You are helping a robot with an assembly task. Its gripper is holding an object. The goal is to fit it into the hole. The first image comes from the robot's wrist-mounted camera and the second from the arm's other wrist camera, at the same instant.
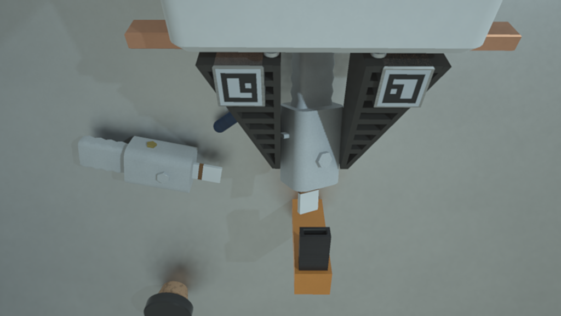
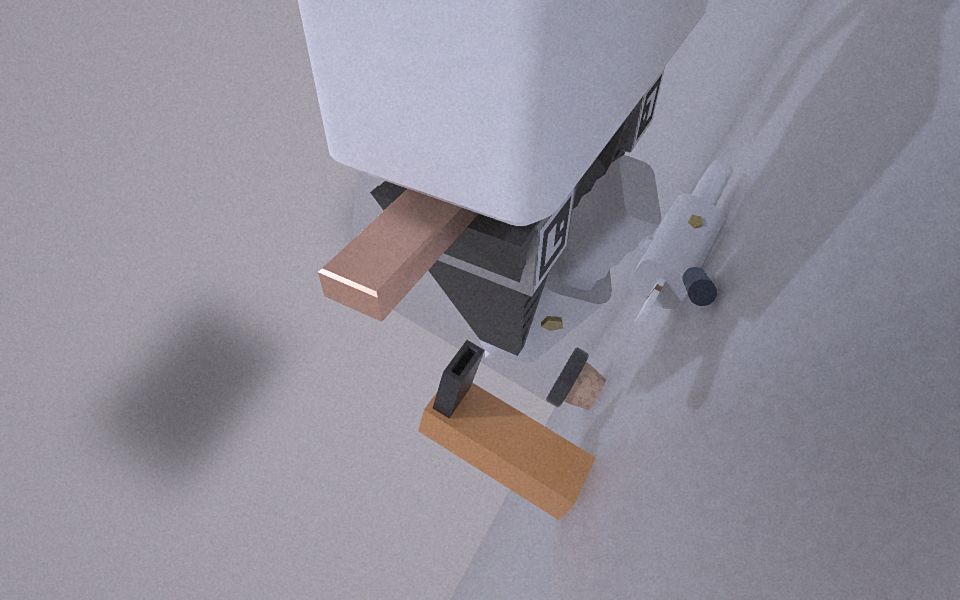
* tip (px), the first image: (307, 211)
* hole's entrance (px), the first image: (315, 231)
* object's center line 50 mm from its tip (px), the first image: (311, 115)
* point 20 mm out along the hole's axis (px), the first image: (317, 202)
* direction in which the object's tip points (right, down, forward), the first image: [-0.01, 0.94, 0.35]
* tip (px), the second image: (488, 344)
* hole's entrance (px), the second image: (464, 360)
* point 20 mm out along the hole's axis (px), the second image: (475, 326)
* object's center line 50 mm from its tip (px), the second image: (565, 265)
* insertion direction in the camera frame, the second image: [-0.19, 0.60, 0.78]
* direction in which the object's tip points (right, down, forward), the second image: [-0.39, 0.46, 0.80]
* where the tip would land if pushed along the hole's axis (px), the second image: (482, 359)
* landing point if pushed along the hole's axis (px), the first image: (307, 225)
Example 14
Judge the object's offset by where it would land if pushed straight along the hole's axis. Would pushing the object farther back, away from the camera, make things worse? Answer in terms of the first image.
Yes
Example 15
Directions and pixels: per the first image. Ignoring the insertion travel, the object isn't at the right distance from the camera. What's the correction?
Bring it closer to the camera.
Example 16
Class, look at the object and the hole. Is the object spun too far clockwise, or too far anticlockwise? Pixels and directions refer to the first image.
anticlockwise
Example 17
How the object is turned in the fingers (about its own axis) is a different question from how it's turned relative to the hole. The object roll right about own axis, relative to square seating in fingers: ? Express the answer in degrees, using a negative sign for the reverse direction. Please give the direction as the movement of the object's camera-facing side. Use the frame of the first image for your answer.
30
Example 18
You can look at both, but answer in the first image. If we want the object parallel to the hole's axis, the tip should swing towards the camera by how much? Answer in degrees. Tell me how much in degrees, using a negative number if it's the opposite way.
-14
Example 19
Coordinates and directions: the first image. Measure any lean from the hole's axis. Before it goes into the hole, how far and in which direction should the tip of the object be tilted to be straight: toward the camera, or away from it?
14° away from the camera
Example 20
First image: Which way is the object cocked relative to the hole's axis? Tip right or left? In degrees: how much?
right, 1°
